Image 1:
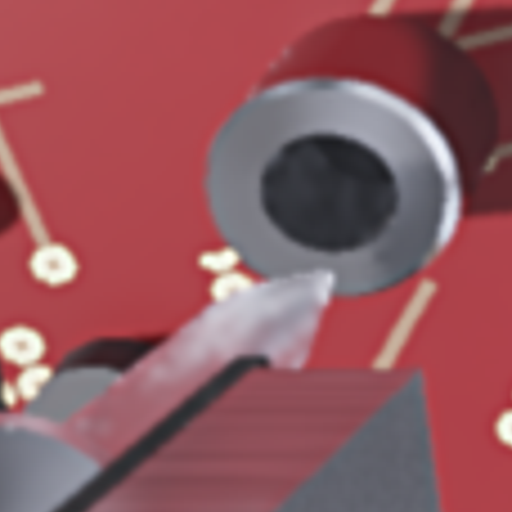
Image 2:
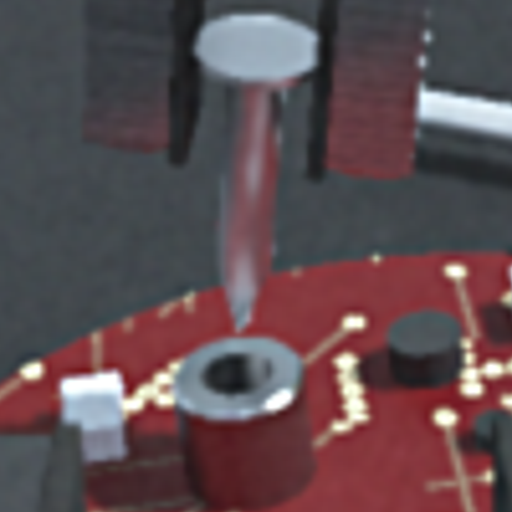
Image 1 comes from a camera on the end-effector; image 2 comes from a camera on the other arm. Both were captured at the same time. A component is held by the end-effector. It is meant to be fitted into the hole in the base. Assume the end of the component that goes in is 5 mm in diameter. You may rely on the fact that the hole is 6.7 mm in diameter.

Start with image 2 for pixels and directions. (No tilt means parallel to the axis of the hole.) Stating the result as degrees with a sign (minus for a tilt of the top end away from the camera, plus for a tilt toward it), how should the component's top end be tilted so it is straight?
-4°
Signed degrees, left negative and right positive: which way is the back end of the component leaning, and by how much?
+9°
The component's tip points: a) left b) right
a
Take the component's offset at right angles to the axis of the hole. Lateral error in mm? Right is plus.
0.9 mm
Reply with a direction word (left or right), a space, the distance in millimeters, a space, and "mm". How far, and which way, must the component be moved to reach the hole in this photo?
left 0.9 mm
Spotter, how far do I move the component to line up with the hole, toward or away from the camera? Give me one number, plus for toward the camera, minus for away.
+3.6 mm
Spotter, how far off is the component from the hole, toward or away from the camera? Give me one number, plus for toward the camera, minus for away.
-3.6 mm
